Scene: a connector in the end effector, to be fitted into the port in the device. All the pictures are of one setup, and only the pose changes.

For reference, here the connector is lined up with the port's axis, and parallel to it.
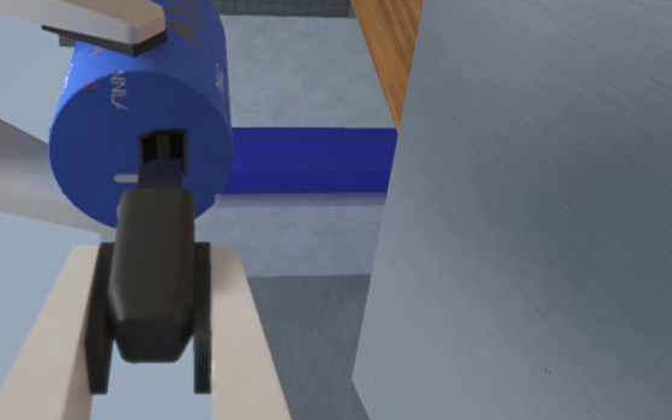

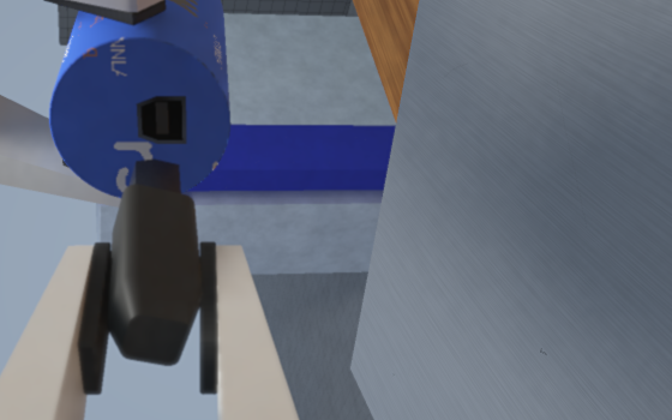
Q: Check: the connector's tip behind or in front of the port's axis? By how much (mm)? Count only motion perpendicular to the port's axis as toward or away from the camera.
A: behind, 3.3 mm
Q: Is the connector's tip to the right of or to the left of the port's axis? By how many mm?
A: left, 0.8 mm

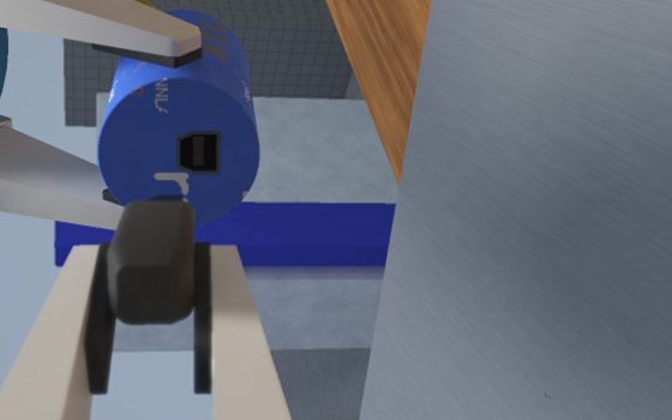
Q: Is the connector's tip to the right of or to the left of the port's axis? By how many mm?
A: left, 6.3 mm
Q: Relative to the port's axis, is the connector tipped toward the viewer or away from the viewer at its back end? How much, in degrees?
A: toward, 13.8 deg

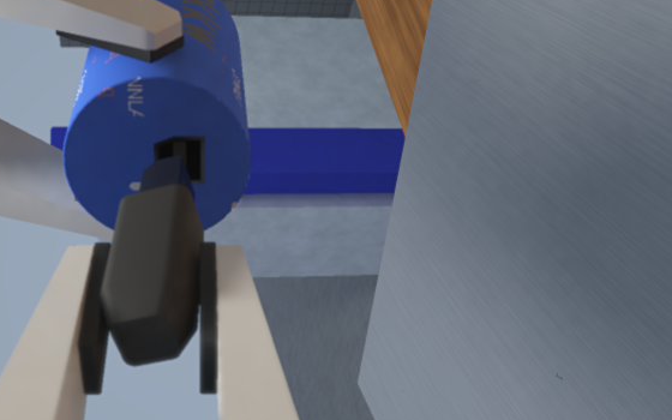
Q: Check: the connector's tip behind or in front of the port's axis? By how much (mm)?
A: behind, 0.2 mm
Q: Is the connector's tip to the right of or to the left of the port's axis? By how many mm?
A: left, 1.9 mm
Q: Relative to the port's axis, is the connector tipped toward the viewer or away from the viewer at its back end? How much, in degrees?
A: away, 0.4 deg

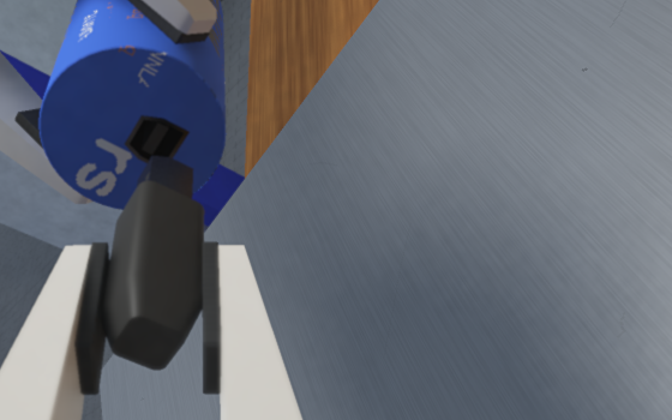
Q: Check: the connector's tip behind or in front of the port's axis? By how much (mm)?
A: behind, 0.6 mm
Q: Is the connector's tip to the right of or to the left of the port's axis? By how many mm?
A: right, 2.2 mm
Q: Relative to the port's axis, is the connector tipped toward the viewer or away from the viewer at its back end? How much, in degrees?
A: away, 0.2 deg

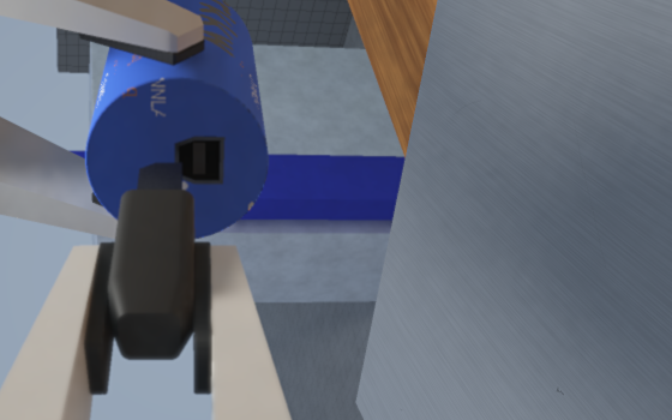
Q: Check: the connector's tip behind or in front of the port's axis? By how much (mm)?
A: in front, 0.5 mm
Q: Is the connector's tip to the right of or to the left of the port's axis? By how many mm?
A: left, 6.6 mm
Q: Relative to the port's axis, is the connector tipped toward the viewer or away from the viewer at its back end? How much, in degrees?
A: 0.0 deg

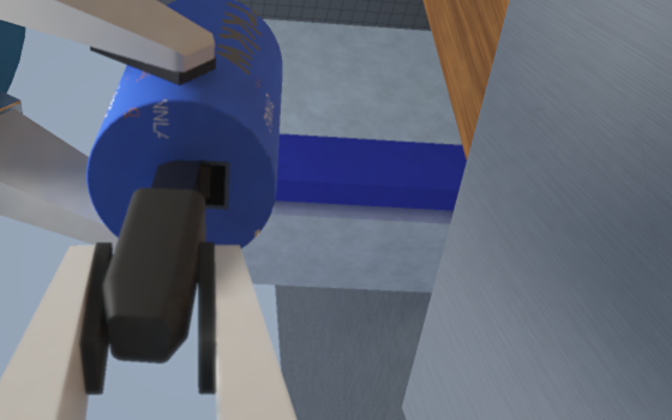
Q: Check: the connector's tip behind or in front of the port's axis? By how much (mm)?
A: in front, 1.0 mm
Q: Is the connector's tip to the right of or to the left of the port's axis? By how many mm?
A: left, 4.3 mm
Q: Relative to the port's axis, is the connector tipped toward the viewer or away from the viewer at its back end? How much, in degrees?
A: 0.0 deg
